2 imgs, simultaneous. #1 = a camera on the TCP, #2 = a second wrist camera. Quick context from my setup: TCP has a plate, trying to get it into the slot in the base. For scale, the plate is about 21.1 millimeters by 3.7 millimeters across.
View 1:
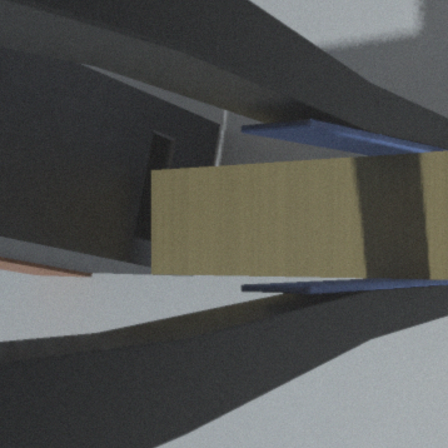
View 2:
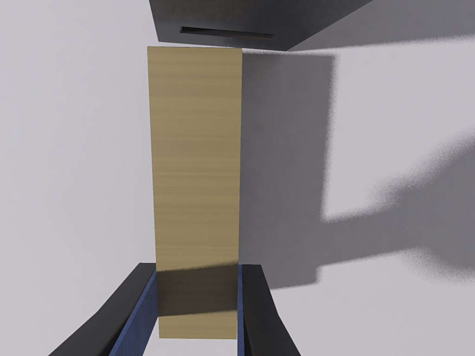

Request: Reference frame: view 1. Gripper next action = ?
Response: Roll the plate 11 degrees clockwise, as seen from its rear end. Shift the plate 8 mm up in the image and 3 mm away from the camera. Then guide it straight in.
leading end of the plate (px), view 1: [159, 222]
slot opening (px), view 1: [155, 186]
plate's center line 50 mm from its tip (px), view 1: [352, 218]
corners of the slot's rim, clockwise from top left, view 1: [155, 132], [173, 140], [155, 240], [135, 235]
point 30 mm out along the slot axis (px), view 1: [261, 182]
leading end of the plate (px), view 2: [195, 48]
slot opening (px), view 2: [230, 33]
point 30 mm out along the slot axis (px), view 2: [227, 162]
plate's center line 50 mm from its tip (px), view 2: [197, 252]
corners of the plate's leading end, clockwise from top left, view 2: [146, 45], [242, 47], [242, 51], [151, 49]
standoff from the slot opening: 4 mm
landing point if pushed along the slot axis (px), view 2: [195, 30]
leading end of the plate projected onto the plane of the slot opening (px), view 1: [146, 223]
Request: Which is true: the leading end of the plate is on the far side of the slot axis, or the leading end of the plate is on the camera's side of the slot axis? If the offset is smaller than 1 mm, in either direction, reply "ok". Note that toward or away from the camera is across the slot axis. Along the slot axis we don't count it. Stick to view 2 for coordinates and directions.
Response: camera's side
